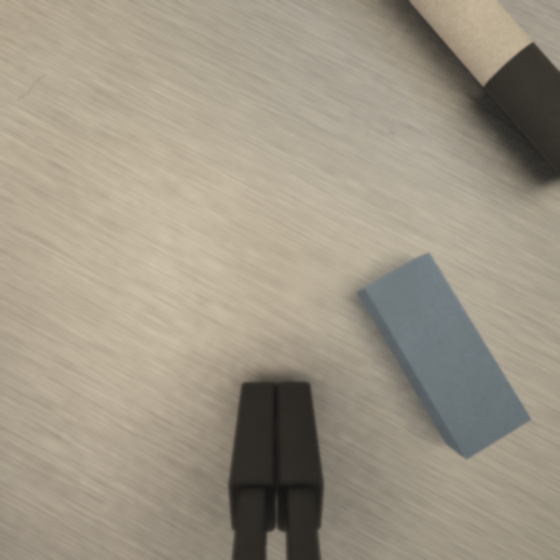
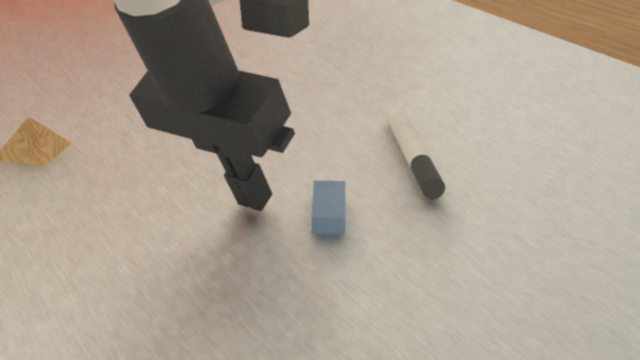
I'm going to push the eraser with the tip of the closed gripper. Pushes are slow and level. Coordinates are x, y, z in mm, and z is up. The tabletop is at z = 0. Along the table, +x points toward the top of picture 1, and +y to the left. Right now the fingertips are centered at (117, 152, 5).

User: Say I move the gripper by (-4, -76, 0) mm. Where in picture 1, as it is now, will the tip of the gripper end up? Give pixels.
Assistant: (529, 416)

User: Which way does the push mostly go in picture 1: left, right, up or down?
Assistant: right

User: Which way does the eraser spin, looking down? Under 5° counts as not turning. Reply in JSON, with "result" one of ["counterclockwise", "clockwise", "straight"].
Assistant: {"result": "counterclockwise"}
